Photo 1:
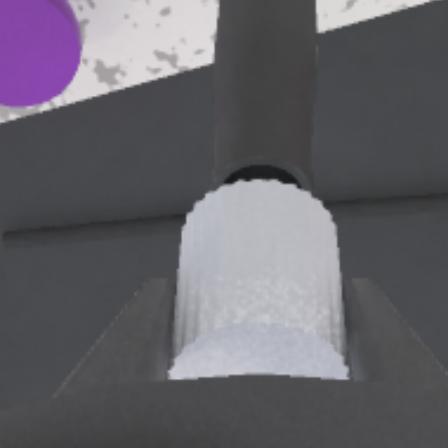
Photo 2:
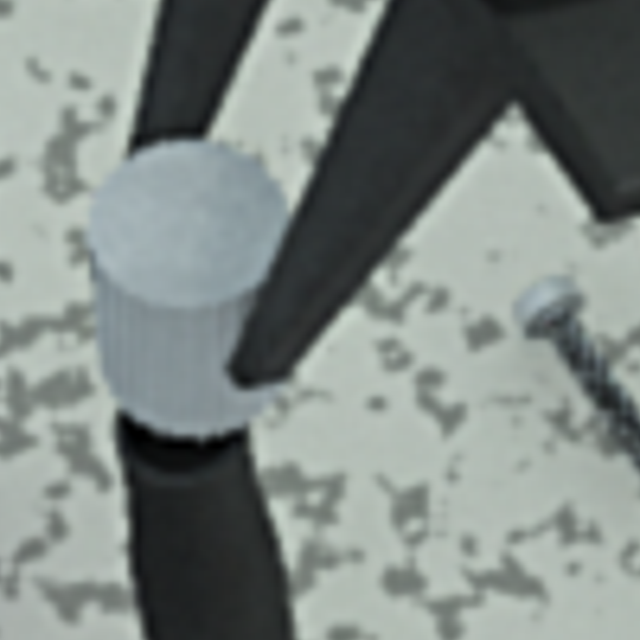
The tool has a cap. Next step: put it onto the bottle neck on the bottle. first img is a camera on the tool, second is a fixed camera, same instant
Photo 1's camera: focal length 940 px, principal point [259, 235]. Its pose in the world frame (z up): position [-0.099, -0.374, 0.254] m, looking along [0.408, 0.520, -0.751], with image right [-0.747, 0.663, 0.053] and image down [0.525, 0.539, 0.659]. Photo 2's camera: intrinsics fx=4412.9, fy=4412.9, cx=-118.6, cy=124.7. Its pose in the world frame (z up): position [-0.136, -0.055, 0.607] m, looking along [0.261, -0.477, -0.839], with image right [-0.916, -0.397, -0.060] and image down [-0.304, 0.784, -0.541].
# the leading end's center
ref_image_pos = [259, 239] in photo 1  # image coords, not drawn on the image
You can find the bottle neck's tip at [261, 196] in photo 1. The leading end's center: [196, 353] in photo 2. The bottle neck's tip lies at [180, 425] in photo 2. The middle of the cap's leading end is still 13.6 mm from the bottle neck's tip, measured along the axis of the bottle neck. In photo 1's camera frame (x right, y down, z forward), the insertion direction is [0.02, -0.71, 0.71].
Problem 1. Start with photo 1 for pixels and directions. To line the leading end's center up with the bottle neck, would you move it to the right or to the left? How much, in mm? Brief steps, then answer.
Leading end at [259, 239], bottle neck at [261, 196]
Gap along the axis ≈ 13.6 mm
Pushed straight on, it lands at [261, 179]
Its miss has a component of 0.8 px to the left
Scale that way ≈ 6.14 px/mm
Offset = 0.8 / 6.14 = 0.1 mm
Answer: Right, 0.1 mm
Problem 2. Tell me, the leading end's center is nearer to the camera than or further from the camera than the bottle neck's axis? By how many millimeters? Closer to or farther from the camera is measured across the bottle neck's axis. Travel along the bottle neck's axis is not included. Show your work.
Photo 1: leading end at [259, 239], bottle neck at [261, 196]
Photo 2: leading end at [196, 353], bottle neck at [180, 425]
Let g be the gap along the axis, d the offset away from photo 1's camera, and s the offset to the right in photo 1
s ≈ -0.1 mm
In photo 1 it looks 6.6 mm out along the axis: 0.68 g + 0.73 d = 6.6
In photo 2 it looks 3.5 mm across the axis (right is positive): -0.96 d + 0.28 s = 3.5
Solving: g = 13.7 mm, d = -3.7 mm
Answer: Nearer, 3.7 mm
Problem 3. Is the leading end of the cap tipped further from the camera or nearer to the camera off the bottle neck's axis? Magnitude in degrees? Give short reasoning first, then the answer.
Leading end at [259, 239]
20 mm back along its center line: [259, 338]
If it were straight, that would be at [255, 344]
The difference has a component of 5.6 px nearer to the camera
At about 4.61 px/mm, that's 5.6 / 4.61 = 1.2 mm
Its tail end leans asin(1.2 / 20) = 3° that way, so its leading end points further from the camera
Answer: Further, 3°
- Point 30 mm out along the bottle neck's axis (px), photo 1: [256, 339]
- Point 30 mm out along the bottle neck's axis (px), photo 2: [155, 292]
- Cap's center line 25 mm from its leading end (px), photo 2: [189, 236]
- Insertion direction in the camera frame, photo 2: [0.15, 0.57, 0.81]
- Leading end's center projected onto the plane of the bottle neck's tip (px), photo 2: [206, 412]
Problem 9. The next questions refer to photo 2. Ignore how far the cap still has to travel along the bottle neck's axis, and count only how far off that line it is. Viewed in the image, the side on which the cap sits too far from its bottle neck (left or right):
Right
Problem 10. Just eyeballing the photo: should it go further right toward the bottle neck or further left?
It should go further left.
